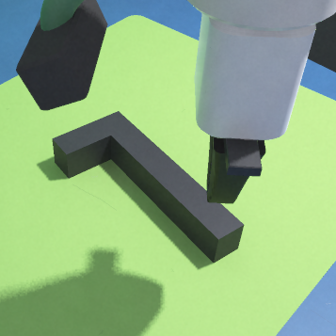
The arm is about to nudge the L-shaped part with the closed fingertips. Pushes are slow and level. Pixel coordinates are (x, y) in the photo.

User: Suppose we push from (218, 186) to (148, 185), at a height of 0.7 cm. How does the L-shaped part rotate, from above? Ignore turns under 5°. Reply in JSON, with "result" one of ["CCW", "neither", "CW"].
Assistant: {"result": "CW"}
